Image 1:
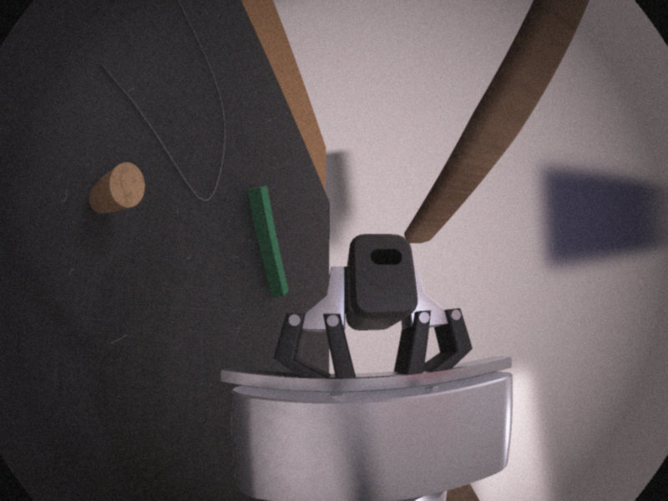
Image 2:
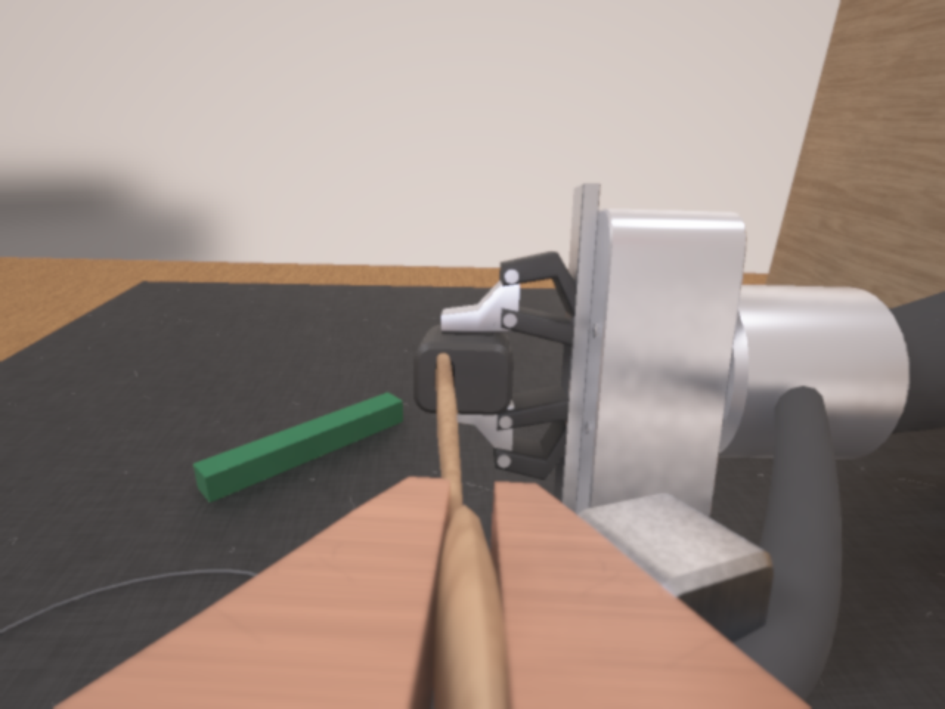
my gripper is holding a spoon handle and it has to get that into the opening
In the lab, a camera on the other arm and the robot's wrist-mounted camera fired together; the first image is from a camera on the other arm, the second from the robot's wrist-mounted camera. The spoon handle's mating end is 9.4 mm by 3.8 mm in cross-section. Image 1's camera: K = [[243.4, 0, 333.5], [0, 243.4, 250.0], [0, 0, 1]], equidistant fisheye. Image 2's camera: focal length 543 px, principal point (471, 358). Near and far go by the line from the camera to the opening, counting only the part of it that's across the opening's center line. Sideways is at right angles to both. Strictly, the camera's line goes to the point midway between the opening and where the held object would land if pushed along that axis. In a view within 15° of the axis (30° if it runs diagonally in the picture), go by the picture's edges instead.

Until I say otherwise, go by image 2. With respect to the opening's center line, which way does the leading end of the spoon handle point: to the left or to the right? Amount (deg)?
5° left

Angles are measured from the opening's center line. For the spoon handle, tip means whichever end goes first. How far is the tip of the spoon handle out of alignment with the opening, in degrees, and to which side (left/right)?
5 degrees, left

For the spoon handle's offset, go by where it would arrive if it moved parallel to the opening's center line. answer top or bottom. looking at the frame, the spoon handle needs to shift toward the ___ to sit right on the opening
bottom

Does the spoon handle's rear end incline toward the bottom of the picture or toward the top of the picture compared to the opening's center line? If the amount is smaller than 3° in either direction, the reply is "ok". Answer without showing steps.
ok

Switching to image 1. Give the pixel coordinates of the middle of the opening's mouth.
(386, 256)

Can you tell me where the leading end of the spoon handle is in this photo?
(414, 240)

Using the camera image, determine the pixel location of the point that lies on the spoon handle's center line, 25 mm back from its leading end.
(444, 200)

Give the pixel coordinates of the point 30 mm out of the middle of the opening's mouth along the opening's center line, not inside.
(407, 210)

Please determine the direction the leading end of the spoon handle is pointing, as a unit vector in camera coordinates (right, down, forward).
[0.00, 0.34, 0.94]

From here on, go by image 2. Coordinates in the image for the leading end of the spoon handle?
(442, 365)

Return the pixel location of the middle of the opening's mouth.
(444, 376)

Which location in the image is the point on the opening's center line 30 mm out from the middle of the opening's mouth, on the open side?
(436, 403)

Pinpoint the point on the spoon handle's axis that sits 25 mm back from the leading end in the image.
(444, 389)

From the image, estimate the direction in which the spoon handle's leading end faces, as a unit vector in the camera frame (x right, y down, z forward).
[-0.07, -0.22, 0.97]

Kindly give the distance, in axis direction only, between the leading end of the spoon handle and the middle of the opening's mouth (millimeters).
14

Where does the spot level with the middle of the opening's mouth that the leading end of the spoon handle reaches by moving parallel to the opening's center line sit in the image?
(446, 356)

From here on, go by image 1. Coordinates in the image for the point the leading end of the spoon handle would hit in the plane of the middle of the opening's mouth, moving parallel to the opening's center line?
(404, 257)
